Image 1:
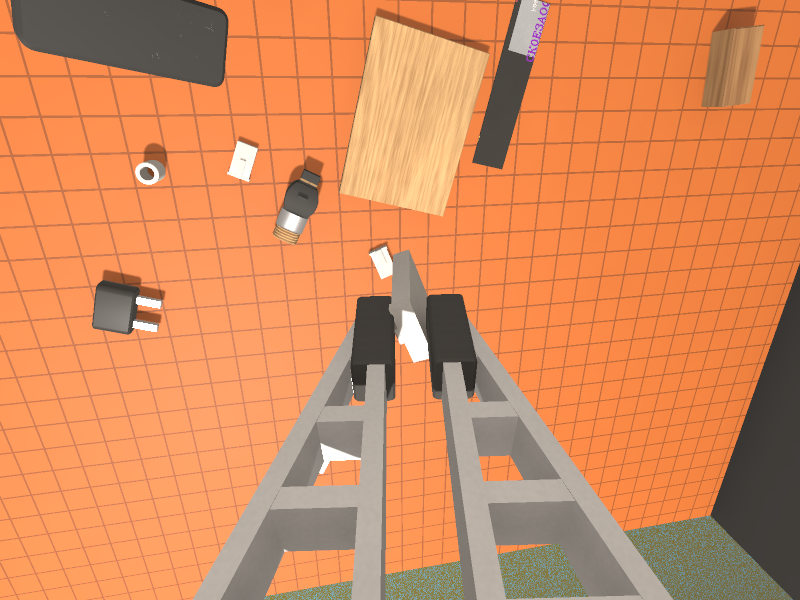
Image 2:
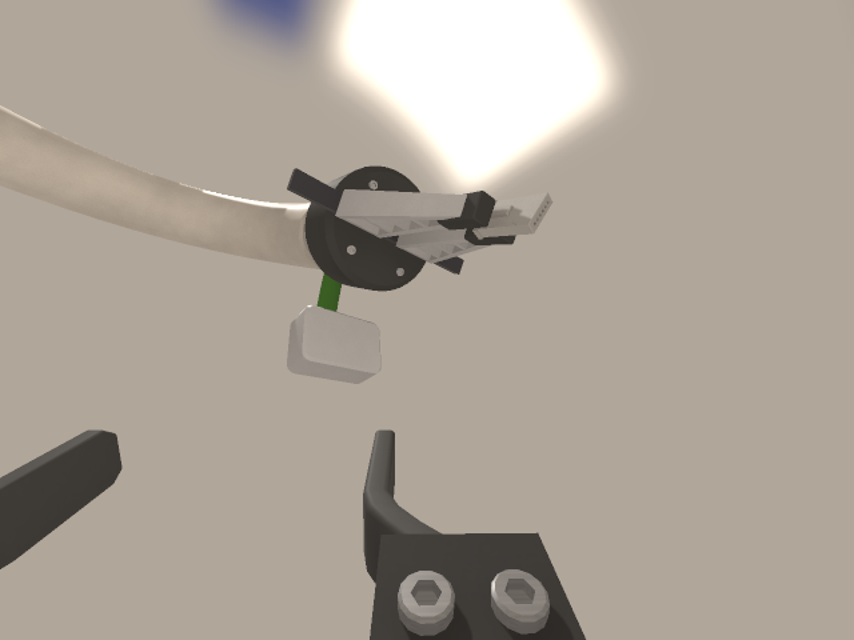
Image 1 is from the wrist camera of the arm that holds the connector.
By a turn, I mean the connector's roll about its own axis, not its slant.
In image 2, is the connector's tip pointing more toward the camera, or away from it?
toward

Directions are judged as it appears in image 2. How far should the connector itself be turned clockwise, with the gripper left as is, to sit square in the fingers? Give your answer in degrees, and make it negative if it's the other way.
-19

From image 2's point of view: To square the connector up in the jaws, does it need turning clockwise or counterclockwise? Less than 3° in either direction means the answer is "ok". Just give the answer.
counterclockwise
